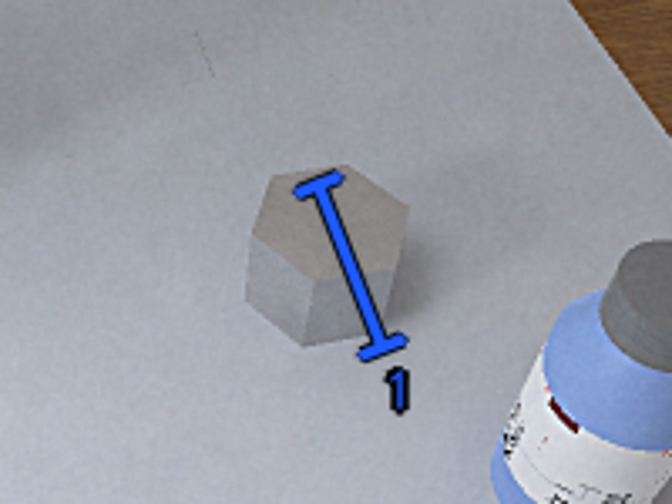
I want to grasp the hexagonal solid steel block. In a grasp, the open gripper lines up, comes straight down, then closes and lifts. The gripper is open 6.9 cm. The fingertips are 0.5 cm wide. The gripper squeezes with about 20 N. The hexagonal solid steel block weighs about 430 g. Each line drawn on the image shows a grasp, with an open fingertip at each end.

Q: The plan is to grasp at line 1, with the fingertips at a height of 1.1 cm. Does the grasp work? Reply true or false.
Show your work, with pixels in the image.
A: Open fingertips: (318, 185) and (382, 347)
Way in: clear.
The fingers overlap it by 2.2 cm from their tips.
Width at the pads: 4.3 cm
Once gripped, the pads press on it head-on.
Weight: about 430 g
Center of mass: (325, 254), 0.9 cm horizontally from the middle of where it's gripped
The pads can hold that.
Answer: true
